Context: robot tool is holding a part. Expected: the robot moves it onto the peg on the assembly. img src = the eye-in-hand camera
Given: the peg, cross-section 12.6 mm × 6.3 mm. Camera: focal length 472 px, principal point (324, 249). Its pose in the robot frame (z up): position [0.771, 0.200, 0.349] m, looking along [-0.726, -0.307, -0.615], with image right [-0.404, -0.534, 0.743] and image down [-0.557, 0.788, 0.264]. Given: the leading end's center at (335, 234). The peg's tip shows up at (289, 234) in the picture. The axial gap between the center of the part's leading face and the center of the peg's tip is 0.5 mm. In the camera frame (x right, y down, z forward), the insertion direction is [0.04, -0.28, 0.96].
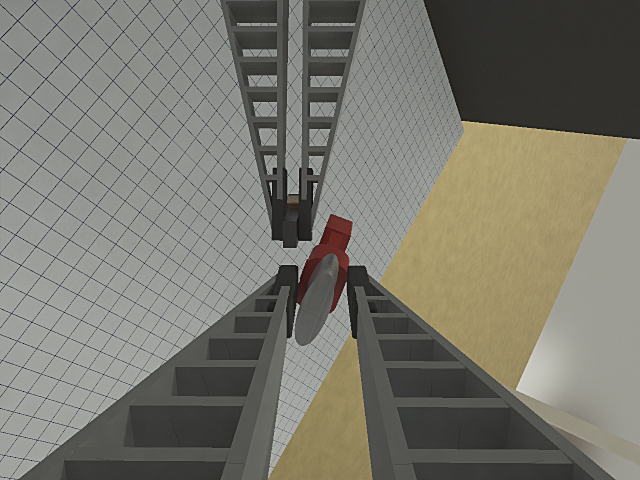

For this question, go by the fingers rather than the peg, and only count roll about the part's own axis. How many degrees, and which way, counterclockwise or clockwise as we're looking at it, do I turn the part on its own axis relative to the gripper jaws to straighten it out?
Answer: 19.7 degrees counterclockwise

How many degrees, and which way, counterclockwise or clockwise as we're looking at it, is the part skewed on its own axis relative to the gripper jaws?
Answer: 19.7 degrees clockwise

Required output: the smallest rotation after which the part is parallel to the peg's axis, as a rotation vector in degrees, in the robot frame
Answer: [2, -2, 0]

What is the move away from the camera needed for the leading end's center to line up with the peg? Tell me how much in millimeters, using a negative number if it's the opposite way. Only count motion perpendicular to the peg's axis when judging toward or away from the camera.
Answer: 5.5
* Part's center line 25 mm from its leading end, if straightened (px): (334, 250)

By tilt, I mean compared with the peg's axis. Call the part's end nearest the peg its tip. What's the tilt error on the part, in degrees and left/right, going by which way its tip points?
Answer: 2.9° right

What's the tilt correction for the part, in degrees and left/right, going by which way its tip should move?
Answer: 2.9° left
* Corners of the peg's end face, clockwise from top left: (282, 221), (296, 221), (296, 247), (282, 247)

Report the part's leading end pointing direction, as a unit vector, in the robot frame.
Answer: [-0.58, -0.56, -0.59]
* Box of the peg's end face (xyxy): [282, 221, 296, 247]
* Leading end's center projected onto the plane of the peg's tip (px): (335, 234)

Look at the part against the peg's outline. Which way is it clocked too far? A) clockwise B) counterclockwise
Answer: A

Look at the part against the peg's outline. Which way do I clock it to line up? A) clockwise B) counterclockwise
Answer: B
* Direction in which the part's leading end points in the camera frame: [0.09, -0.28, 0.96]
